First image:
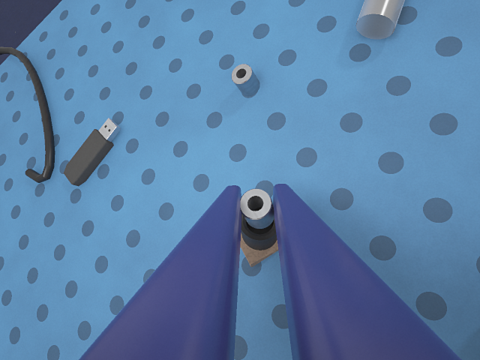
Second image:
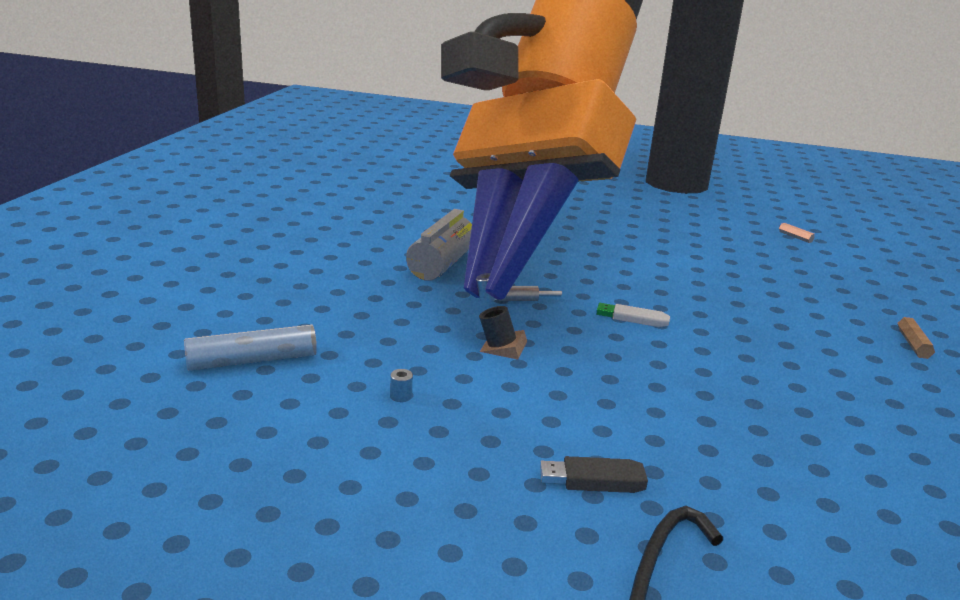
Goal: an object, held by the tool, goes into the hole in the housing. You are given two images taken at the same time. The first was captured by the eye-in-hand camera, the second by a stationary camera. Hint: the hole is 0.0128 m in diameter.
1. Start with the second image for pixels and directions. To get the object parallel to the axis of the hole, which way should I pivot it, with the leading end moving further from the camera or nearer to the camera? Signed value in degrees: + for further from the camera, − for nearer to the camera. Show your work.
Leading end at [489, 297]
10 mm back along its center line: [487, 283]
If it were straight, that would be at [485, 283]
The difference has a component of 0.3 px nearer to the camera
At about 0.49 px/mm, that's 0.3 / 0.49 = 0.6 mm
Its back end leans asin(0.6 / 10) = 3° that way, so its leading end points further from the camera
Final answer: -3

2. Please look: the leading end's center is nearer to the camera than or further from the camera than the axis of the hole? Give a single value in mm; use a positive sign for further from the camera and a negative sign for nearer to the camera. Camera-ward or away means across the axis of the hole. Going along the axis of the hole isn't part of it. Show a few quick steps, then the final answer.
The second image: leading end at [489, 297], hole at [493, 312]
The first image: leading end at [259, 214], hole at [259, 219]
Let g be the gap along the axis, d the offset away from the second image's camera, and s the offset to the right in the second image
s ≈ 0.5 mm
In the second image it looks 9.3 mm out along the axis: 0.94 g + 0.34 d = 9.3
In the first image it looks 0.1 mm across the axis (right is positive): 0.77 d - 0.64 s = 0.1
Solving: g = 9.7 mm, d = 0.5 mm
Final answer: 0.5

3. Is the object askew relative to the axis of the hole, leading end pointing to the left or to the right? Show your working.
Leading end at [489, 297]
10 mm back along its center line: [487, 283]
If it were straight, that would be at [485, 283]
The difference has a component of 1.7 px to the right
At about 1.6 px/mm, that's 1.7 / 1.6 = 1.1 mm
Its back end leans asin(1.1 / 10) = 6° that way, so its leading end points to the left
Final answer: Left
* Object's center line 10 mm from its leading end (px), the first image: [256, 207]
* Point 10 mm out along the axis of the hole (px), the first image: [259, 212]
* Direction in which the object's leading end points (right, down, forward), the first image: [0.17, 0.38, 0.91]
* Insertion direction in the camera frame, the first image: [0.06, 0.42, 0.90]
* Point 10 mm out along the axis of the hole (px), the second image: [488, 297]
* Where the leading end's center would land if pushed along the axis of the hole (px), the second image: [494, 311]
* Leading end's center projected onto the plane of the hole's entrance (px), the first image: [259, 221]

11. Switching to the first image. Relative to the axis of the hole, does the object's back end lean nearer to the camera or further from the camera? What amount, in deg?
3° nearer

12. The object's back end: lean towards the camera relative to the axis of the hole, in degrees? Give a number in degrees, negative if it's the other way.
3
